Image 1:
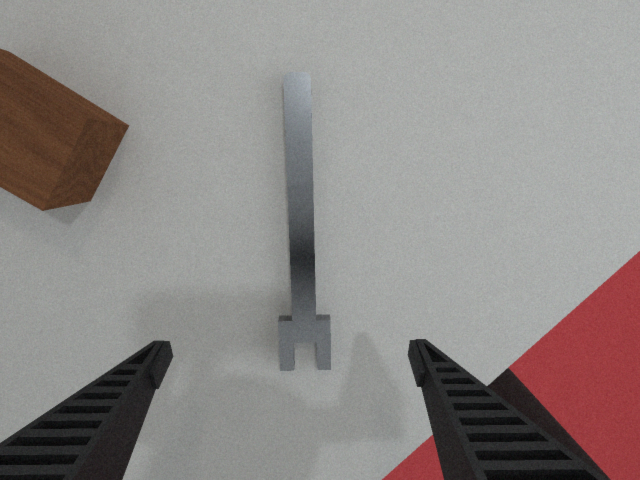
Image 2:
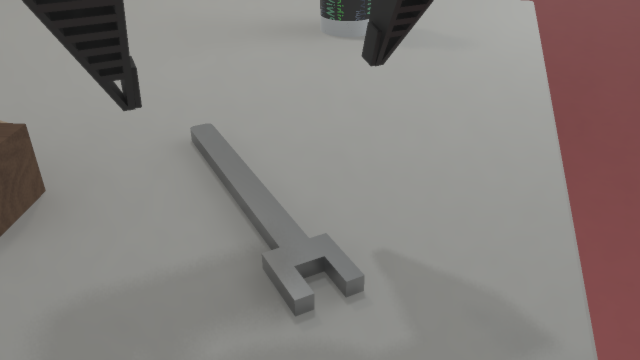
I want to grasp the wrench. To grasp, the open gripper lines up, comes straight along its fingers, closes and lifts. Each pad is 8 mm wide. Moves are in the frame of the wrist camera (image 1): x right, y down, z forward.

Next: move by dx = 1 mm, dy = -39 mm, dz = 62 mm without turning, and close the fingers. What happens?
It's held firmly, and lifts cleanly.

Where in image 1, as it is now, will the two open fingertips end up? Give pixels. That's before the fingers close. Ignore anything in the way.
(216, 247) and (383, 246)

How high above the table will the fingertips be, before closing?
6 mm

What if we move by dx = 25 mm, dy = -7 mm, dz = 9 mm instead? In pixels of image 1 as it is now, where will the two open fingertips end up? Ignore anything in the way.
(240, 324) and (463, 323)

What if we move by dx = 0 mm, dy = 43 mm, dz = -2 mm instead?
(170, 458) and (409, 456)

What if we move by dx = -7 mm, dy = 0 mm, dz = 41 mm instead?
(190, 325) and (375, 324)

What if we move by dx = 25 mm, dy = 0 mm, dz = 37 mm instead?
(251, 327) and (440, 326)
